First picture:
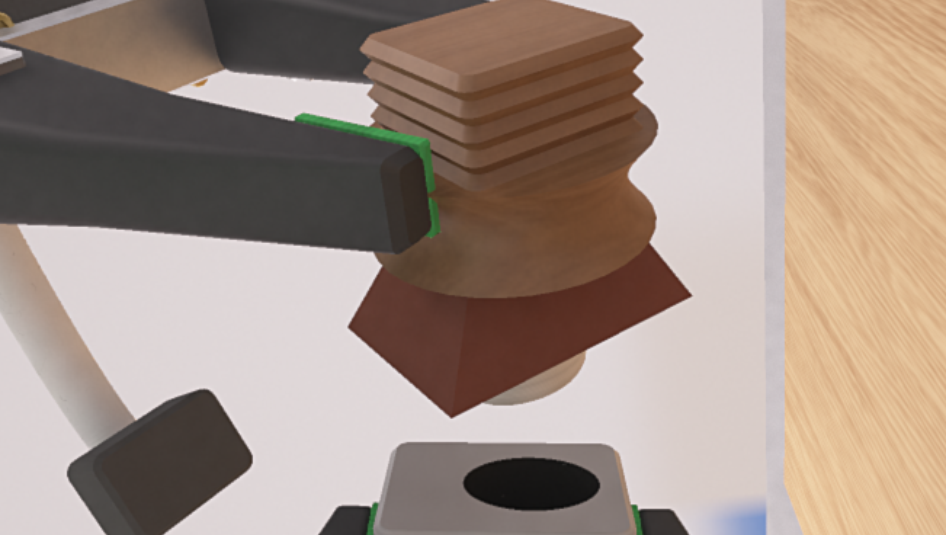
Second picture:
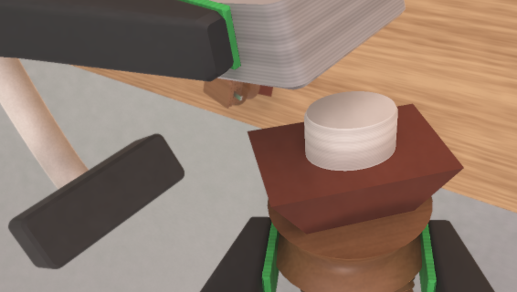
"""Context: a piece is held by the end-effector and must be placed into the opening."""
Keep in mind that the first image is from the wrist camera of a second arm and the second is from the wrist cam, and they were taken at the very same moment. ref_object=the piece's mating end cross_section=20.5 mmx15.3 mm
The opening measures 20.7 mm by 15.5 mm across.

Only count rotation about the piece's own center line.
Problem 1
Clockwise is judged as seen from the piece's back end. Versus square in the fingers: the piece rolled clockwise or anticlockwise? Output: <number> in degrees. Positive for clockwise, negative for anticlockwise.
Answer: 19
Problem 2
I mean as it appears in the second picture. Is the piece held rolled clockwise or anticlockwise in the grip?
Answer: anticlockwise
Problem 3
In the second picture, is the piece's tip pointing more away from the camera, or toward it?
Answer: toward
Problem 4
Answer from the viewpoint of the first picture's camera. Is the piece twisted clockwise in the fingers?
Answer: yes
